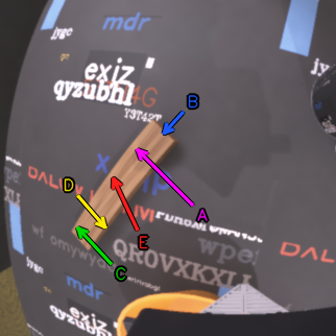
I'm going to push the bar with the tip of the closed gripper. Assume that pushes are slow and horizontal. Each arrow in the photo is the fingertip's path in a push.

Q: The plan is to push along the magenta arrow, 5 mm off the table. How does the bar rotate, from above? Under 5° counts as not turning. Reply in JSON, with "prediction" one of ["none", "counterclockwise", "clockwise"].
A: {"prediction": "counterclockwise"}
